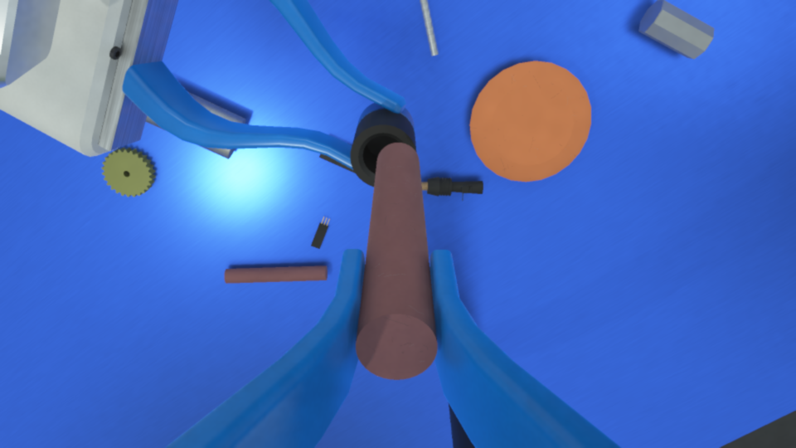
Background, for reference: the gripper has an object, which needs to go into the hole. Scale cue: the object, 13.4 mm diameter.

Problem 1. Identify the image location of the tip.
[398, 163]
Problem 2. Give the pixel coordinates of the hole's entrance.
[383, 157]
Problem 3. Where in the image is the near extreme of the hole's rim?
[384, 137]
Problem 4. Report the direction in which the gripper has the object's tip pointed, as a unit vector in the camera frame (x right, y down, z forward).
[0.00, -0.43, 0.90]
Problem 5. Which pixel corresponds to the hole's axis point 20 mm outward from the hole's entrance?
[381, 178]
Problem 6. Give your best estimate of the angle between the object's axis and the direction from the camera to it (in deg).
19
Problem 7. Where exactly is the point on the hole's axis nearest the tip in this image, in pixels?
[382, 172]
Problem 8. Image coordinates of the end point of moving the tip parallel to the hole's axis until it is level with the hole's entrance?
[398, 148]
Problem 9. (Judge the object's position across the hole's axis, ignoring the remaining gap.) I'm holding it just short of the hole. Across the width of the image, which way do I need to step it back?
To the left.
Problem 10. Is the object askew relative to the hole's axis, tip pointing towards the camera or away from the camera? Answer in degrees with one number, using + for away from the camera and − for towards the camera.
0
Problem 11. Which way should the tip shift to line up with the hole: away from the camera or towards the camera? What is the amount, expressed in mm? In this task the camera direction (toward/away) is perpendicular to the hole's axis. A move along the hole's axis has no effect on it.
4 mm away
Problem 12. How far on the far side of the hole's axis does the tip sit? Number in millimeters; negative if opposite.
-4
